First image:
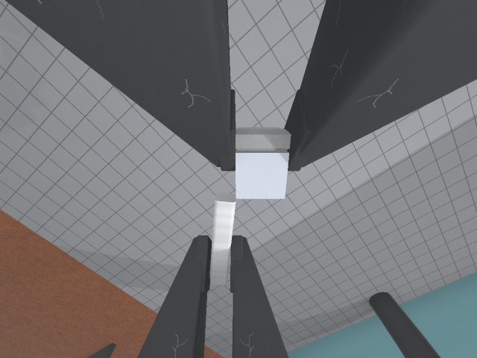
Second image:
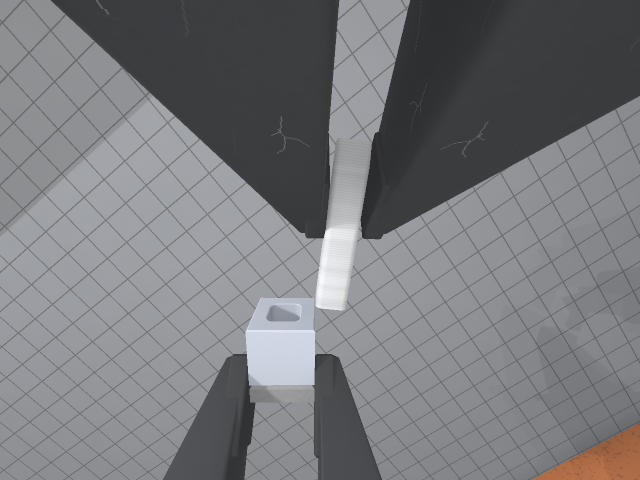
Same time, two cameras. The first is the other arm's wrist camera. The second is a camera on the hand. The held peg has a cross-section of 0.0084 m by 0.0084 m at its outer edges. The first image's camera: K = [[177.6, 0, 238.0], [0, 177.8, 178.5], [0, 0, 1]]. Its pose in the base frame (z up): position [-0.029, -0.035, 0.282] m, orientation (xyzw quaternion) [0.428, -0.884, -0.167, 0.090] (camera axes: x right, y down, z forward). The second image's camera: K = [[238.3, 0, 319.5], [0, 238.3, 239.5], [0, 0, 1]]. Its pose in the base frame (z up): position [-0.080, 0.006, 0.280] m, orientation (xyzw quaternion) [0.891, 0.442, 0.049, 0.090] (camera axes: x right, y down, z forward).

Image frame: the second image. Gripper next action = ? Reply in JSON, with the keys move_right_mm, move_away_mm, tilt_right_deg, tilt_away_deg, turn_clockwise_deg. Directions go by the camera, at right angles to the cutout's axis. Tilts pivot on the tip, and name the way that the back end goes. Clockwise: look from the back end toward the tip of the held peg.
{"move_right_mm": -13.0, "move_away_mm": 0.2, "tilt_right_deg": -6, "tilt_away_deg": 1, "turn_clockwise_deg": 0}
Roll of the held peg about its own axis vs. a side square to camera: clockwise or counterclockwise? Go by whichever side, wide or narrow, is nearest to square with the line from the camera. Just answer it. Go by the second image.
Counterclockwise
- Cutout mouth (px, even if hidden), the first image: (257, 189)
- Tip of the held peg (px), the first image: (225, 197)
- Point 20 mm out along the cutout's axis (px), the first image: (256, 231)
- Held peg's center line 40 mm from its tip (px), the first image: (219, 272)
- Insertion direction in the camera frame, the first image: [0.00, -0.94, -0.33]
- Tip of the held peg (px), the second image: (329, 301)
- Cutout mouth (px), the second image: (284, 311)
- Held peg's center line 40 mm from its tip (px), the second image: (352, 154)
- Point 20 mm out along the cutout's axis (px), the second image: (283, 244)
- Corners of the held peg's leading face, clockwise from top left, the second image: (315, 293), (342, 295), (346, 310), (315, 307)
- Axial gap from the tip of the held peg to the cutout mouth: 3.3 mm
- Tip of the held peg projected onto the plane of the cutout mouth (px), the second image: (329, 311)
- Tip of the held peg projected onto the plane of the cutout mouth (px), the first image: (225, 189)
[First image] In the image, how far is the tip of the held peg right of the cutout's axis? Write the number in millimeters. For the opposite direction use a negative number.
-13.0
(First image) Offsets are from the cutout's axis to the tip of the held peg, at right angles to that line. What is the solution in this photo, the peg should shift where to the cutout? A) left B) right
B
